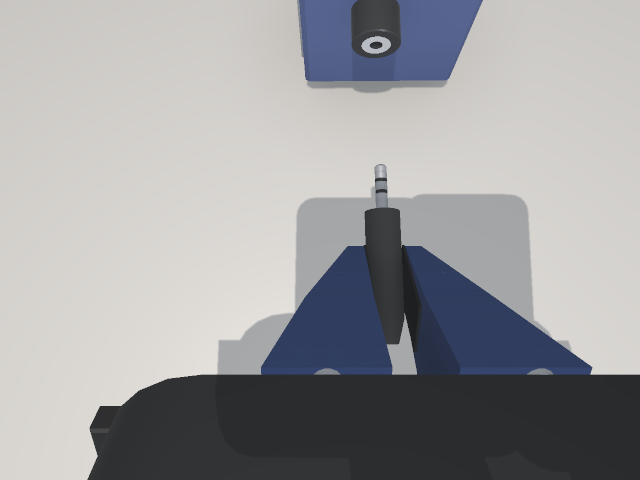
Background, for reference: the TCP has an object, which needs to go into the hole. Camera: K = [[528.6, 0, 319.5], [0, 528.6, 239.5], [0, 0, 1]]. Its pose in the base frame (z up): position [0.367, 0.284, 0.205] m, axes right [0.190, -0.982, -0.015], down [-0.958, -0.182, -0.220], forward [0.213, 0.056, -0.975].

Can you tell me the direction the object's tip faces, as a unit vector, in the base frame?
[0.98, 0.20, 0.03]
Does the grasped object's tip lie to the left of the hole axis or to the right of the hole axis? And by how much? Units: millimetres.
0.3 mm right
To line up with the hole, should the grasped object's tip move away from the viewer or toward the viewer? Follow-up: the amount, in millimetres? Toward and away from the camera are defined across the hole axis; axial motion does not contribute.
2.7 mm away
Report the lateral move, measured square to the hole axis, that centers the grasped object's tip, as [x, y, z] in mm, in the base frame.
[0.0, 0.0, -2.7]
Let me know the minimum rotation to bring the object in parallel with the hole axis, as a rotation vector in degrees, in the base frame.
[0, 2, -1]
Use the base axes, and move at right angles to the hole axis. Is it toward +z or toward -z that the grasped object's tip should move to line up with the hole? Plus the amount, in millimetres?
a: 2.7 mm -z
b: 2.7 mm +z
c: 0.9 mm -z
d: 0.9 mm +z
a
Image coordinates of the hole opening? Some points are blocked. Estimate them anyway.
[376, 45]
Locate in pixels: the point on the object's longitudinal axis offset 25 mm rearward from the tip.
[383, 249]
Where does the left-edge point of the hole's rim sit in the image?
[369, 45]
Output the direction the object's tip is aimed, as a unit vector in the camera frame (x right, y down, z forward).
[-0.01, -0.98, 0.19]
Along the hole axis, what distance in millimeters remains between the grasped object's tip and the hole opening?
41.1 mm
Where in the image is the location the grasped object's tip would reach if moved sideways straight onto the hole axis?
[379, 168]
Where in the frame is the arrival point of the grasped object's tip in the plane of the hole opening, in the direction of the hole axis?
[377, 40]
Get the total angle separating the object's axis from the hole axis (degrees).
2.0
